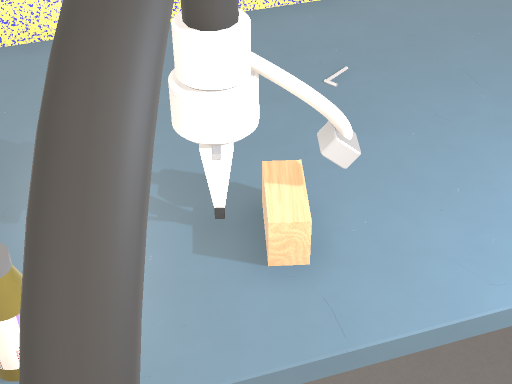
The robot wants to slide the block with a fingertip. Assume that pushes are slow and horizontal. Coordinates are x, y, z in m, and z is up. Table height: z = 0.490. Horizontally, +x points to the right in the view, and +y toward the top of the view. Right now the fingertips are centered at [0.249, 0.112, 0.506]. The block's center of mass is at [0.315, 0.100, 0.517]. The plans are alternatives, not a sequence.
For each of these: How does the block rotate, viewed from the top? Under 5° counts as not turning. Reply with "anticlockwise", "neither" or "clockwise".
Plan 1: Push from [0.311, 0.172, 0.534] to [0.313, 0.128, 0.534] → neither
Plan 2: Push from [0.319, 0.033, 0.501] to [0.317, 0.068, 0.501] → neither
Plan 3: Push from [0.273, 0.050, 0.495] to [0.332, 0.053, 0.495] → anticlockwise
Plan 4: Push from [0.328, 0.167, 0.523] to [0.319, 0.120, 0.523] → neither
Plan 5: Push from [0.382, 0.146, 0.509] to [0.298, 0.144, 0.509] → anticlockwise
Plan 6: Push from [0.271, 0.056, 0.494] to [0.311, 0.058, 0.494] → anticlockwise
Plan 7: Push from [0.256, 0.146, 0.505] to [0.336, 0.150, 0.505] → clockwise
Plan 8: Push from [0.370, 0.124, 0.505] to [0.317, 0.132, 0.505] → anticlockwise
